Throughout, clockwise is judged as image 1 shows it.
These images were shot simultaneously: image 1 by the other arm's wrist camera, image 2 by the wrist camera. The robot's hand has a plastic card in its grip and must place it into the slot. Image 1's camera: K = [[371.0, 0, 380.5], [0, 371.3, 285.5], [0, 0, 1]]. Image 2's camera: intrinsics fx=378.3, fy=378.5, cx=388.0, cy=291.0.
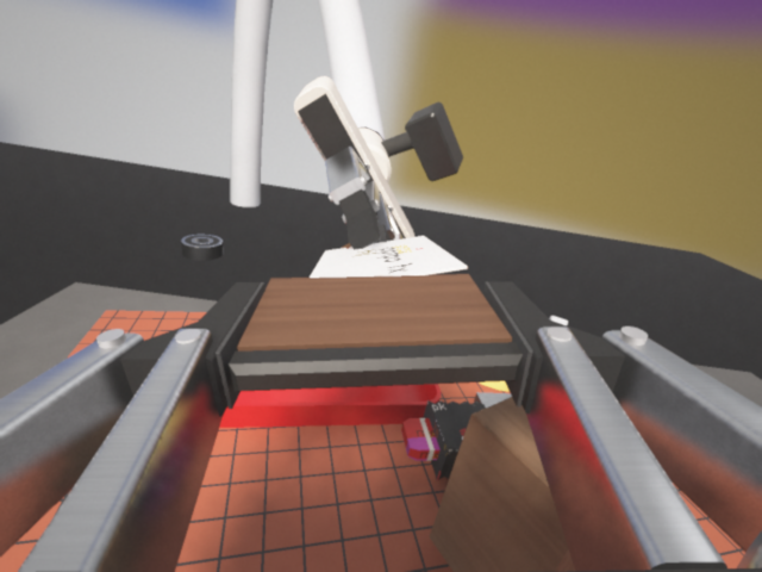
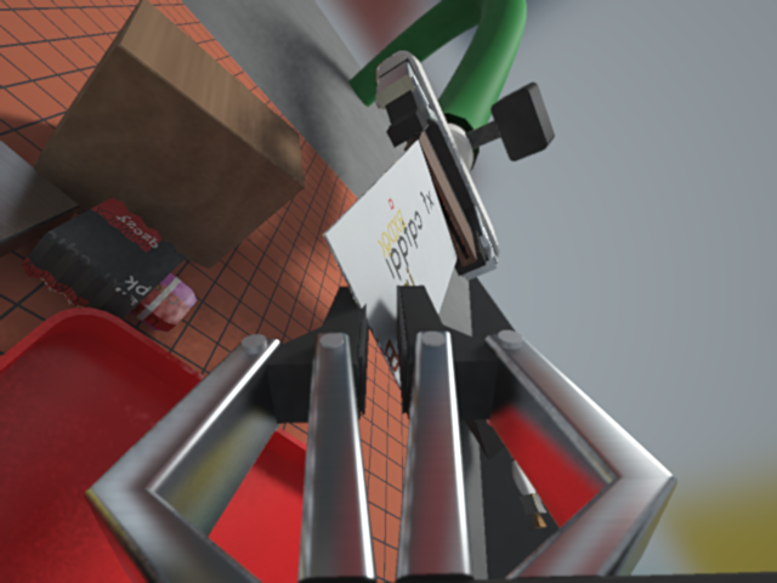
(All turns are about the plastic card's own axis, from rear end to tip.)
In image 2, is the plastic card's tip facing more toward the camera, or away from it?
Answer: away

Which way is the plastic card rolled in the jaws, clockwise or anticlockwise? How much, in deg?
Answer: clockwise, 22 degrees

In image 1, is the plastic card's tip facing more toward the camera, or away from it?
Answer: toward
